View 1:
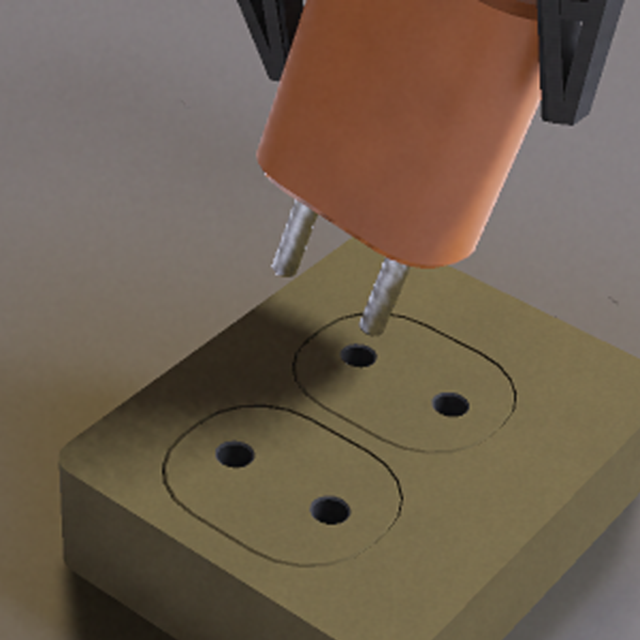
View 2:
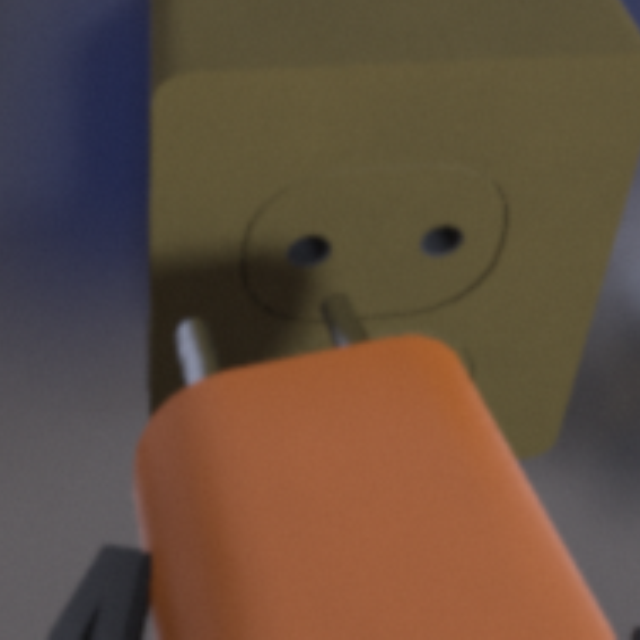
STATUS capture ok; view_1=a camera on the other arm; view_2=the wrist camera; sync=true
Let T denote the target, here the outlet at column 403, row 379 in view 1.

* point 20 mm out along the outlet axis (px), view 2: [408, 380]

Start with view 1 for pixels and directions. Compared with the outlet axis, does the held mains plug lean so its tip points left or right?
left

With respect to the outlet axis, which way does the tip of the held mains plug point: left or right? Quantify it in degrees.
13.0° left
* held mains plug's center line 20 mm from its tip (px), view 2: [307, 440]
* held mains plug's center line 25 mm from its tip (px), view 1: [375, 171]

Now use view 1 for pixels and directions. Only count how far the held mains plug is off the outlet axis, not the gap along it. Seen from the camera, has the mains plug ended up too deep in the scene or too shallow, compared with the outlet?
Too deep
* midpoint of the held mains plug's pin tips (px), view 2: [265, 317]
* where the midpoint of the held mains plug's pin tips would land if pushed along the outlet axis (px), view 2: [258, 261]
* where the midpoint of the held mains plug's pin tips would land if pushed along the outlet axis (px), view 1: [322, 341]

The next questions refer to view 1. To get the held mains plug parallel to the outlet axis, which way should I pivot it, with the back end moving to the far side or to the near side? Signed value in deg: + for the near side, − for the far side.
7.3
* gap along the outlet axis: 8.7 mm
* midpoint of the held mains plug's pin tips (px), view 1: [326, 300]
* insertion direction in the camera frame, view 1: [-0.06, 0.71, 0.71]
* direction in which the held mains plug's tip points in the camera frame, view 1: [-0.29, 0.74, 0.61]
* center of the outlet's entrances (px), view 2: [376, 246]
